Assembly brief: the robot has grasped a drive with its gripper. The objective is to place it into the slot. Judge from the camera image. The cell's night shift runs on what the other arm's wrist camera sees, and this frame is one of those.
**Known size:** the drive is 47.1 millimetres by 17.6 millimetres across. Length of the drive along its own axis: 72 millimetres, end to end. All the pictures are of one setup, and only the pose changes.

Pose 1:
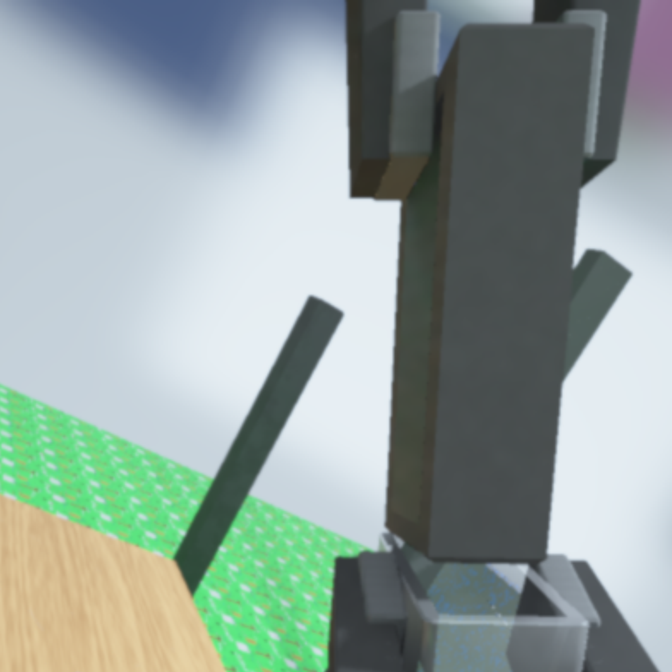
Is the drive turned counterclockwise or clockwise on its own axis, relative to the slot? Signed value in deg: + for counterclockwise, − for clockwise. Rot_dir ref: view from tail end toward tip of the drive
0

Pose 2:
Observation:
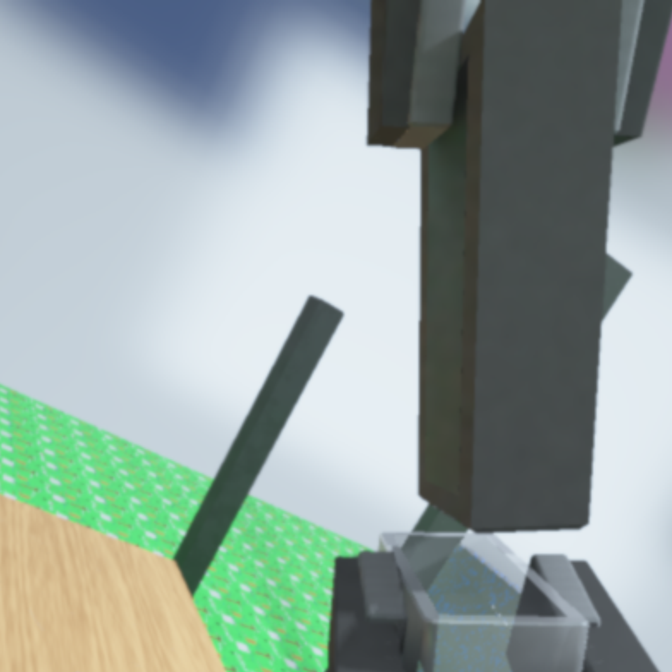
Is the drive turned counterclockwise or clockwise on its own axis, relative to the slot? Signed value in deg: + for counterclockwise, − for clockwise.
0

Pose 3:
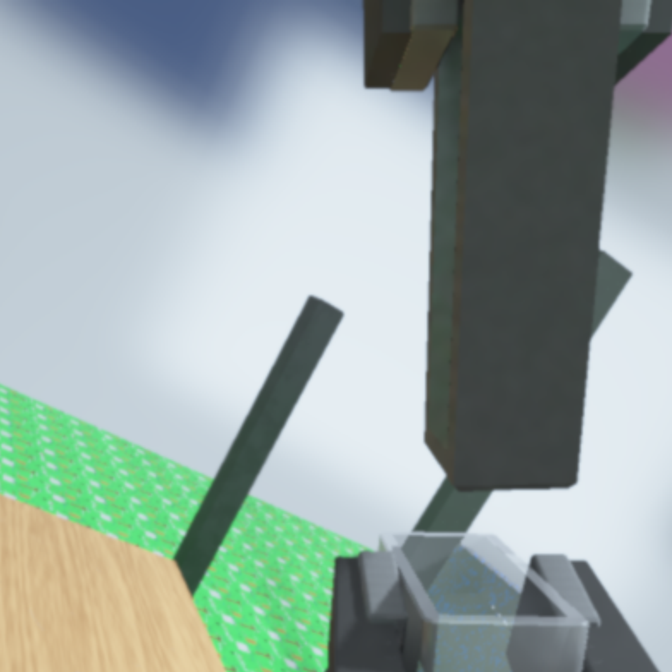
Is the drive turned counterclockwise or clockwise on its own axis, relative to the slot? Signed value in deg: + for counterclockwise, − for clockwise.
-5

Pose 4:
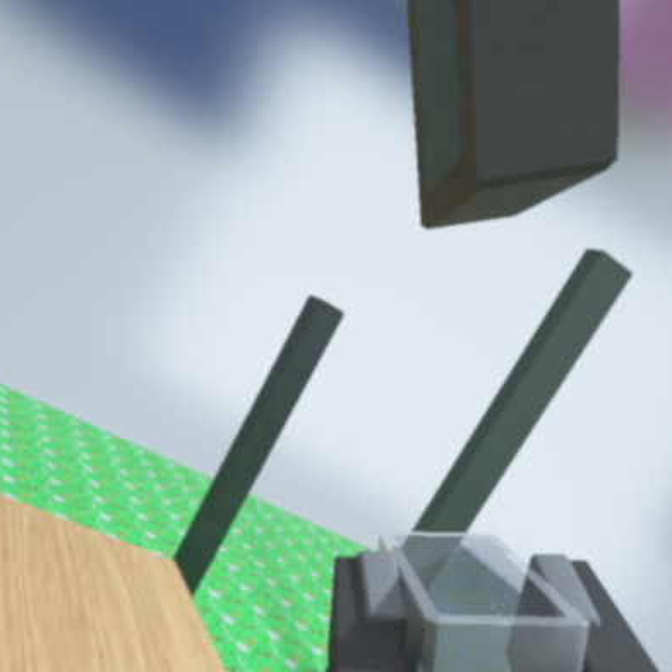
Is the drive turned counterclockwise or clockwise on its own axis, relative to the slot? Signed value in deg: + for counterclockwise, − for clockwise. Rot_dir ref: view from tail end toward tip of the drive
-1
